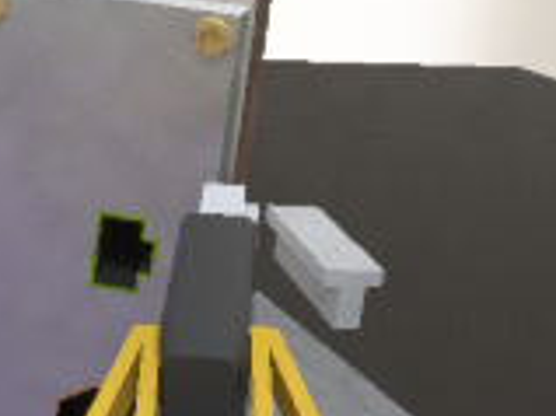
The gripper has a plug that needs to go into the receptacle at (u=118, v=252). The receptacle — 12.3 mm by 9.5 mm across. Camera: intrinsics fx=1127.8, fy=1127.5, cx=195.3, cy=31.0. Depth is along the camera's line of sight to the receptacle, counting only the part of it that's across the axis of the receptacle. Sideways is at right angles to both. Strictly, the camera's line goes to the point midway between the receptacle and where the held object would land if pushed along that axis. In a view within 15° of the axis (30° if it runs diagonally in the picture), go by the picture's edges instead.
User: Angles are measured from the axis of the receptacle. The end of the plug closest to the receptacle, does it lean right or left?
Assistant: It leans left.

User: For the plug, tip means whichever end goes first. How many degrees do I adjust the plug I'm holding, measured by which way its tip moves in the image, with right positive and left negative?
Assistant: 5°

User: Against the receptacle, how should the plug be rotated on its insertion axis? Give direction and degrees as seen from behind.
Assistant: Clockwise 5°

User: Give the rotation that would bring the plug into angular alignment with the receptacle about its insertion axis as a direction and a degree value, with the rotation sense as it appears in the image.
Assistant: clockwise 5 deg

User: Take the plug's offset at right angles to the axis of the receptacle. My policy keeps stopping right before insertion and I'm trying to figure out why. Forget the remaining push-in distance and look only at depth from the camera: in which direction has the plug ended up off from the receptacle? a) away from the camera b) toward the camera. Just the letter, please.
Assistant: b

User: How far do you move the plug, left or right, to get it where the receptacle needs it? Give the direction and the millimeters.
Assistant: 14 mm left

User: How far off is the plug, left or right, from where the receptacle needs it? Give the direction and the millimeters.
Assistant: 14 mm right

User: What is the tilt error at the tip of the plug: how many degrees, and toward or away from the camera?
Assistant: 9° toward the camera
